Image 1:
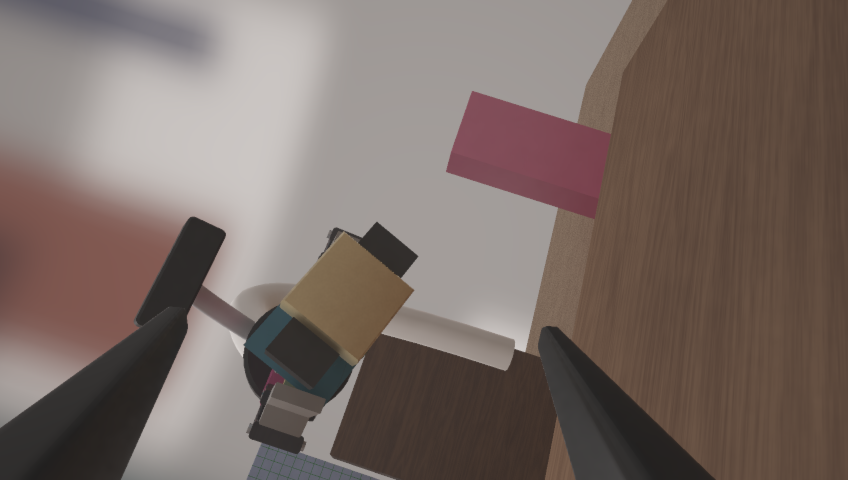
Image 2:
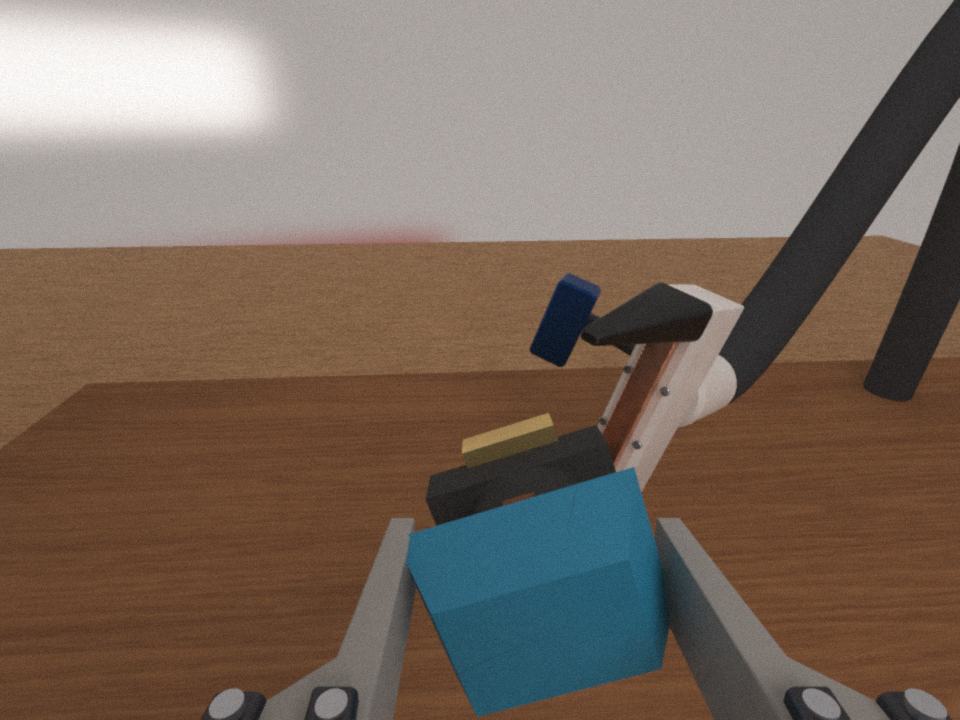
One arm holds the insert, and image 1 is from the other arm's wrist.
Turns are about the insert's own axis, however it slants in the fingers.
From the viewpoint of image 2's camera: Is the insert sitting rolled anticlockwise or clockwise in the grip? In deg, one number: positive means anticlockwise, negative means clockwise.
19
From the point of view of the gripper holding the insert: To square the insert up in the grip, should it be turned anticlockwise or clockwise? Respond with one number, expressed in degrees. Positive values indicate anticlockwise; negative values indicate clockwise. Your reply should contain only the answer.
-19
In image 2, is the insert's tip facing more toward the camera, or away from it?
Away
